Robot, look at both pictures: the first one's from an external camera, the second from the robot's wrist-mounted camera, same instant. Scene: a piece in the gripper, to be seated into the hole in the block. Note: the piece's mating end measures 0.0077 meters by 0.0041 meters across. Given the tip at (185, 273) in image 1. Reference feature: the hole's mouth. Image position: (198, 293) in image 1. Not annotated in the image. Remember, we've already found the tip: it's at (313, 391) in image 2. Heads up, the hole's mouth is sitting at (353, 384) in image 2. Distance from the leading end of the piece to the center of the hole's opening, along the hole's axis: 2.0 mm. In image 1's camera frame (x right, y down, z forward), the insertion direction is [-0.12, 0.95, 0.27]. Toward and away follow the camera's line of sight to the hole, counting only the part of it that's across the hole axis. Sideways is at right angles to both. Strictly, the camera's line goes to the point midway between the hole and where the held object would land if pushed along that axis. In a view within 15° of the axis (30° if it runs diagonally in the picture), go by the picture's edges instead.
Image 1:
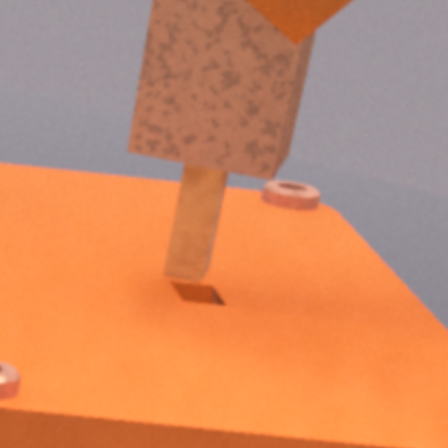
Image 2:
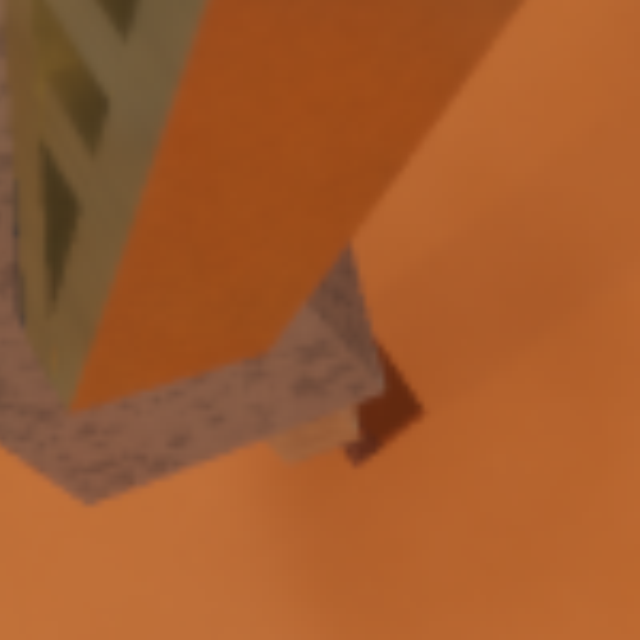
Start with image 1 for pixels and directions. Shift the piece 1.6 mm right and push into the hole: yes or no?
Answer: No. Swing the piece's back end 2 degrees to the near side, pivoting on its tip. Roll it 17 degrees counterclockwise, as seen from its back end. Then make that move, and push it straight in.
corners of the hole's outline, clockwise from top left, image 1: (169, 281), (212, 285), (227, 306), (182, 301)
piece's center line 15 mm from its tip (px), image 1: (213, 134)
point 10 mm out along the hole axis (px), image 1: (212, 201)
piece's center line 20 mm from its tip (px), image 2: (130, 203)
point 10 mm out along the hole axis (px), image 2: (269, 308)
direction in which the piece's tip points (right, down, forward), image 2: [0.47, 0.56, 0.68]
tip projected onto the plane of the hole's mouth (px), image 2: (330, 405)
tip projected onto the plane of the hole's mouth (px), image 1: (183, 292)
